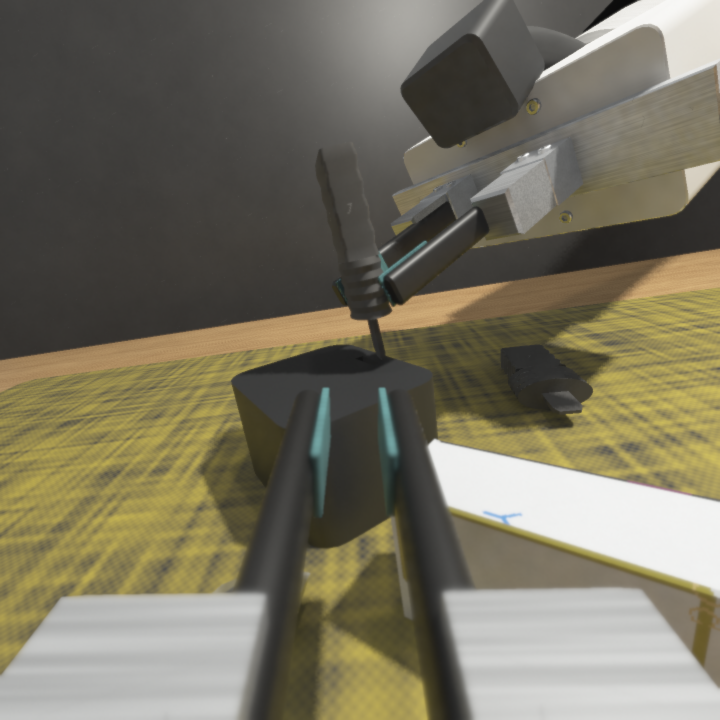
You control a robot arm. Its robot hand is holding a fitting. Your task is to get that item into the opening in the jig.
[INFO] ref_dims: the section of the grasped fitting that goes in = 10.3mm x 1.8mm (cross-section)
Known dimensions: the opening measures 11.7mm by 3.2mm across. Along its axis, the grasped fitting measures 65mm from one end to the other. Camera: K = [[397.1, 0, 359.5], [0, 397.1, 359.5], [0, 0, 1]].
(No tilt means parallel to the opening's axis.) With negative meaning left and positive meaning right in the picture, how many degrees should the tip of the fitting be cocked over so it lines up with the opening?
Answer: -5.8°
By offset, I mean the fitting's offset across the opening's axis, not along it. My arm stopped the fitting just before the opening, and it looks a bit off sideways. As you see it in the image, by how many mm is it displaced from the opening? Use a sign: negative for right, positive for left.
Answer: -4.8 mm
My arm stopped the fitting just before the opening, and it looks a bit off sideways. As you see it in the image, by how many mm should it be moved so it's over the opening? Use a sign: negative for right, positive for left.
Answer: +4.8 mm
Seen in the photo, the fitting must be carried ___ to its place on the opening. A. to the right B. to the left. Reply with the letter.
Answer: B
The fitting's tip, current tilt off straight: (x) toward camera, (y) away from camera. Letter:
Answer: x
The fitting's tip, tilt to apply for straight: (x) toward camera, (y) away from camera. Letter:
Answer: y
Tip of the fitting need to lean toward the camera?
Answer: No
